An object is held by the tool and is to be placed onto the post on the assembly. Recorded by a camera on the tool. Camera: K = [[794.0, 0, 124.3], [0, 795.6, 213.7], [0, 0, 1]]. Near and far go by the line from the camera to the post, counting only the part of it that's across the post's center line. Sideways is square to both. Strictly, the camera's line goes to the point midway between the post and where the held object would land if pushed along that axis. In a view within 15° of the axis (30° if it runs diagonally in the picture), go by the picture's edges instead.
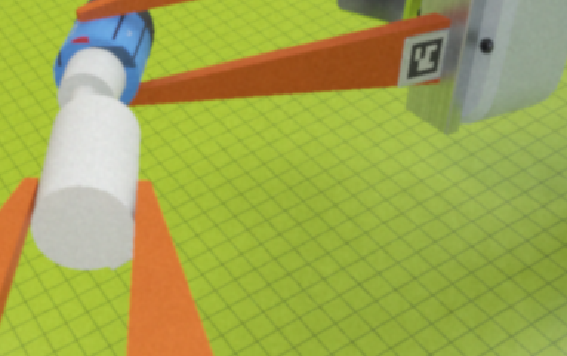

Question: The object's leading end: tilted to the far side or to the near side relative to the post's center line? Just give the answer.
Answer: Far side
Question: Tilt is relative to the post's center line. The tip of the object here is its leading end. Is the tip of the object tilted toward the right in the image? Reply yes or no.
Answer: no
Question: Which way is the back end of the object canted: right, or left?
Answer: It's canted right.
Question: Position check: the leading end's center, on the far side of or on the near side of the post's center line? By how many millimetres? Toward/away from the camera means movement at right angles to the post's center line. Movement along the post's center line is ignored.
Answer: 0.6 mm to the far side
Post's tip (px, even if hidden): (79, 115)
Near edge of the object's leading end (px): (111, 97)
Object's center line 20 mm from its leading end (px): (89, 180)
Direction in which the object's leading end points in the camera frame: [0.04, -0.58, 0.81]
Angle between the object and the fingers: 8°
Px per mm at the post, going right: 4.3
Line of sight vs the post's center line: 31°
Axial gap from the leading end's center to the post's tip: 3.5 mm
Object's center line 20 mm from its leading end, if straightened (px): (78, 180)
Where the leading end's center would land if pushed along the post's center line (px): (99, 126)
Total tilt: 7°
